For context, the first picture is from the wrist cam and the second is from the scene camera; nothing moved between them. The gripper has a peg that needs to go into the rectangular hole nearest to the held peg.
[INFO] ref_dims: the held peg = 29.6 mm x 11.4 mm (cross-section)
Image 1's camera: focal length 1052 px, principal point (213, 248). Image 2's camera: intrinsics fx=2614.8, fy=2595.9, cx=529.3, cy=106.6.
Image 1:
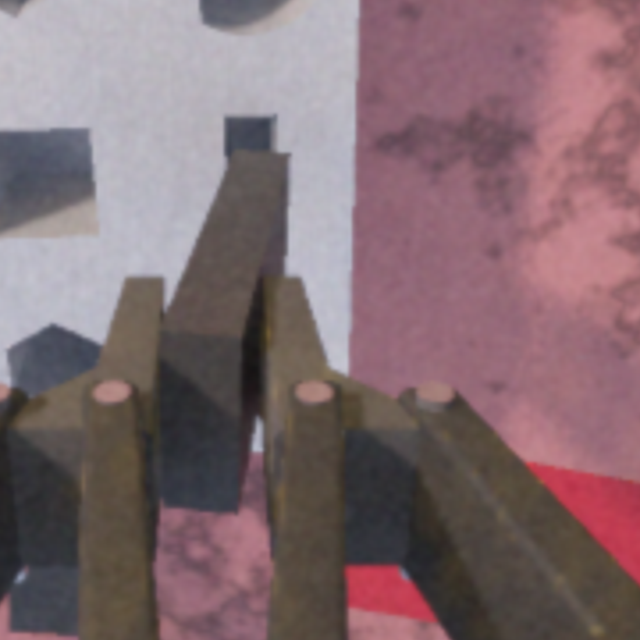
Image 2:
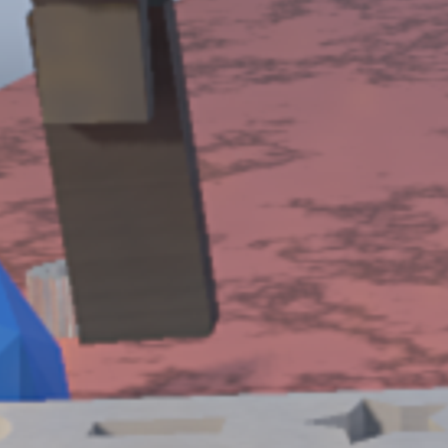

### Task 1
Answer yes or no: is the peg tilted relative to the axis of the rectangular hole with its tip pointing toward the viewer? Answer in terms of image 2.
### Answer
no

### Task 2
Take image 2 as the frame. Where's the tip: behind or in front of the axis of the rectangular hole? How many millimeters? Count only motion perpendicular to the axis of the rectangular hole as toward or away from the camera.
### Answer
1 mm behind

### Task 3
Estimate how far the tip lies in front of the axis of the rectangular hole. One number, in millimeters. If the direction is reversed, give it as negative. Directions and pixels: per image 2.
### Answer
-1

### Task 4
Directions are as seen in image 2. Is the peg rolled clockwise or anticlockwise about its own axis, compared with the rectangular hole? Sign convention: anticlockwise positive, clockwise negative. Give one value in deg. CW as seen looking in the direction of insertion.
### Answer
-2.0

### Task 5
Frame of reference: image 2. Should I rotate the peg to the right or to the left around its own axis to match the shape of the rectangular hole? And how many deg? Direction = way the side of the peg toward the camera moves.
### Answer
2.0° right

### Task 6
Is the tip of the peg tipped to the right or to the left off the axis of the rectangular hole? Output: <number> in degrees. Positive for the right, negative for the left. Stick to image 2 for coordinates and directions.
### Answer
4.5

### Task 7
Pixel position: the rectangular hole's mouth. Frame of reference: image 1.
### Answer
(251, 178)

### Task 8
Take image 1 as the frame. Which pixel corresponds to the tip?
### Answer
(260, 219)

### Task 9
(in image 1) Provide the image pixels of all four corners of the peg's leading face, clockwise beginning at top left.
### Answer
(234, 149), (290, 152), (286, 285), (232, 281)

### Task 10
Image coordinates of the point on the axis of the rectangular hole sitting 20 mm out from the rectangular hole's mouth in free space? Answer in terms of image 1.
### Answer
(254, 216)

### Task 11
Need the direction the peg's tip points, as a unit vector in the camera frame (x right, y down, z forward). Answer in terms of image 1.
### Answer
[0.15, -0.41, 0.90]

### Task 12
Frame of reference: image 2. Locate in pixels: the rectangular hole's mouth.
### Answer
(156, 427)

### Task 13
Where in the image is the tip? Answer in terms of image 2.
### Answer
(150, 330)

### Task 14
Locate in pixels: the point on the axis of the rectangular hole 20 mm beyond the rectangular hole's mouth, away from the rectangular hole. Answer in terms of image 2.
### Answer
(151, 340)

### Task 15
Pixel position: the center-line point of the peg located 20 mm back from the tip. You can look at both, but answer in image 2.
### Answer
(137, 247)

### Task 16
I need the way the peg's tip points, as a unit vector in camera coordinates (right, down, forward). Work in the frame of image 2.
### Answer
[0.09, 0.94, 0.32]

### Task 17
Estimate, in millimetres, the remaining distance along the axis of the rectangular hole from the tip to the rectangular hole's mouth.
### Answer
22 mm

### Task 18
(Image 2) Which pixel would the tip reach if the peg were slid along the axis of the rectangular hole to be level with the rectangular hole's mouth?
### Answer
(156, 425)

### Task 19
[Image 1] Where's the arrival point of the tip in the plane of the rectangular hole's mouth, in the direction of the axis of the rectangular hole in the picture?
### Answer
(256, 177)
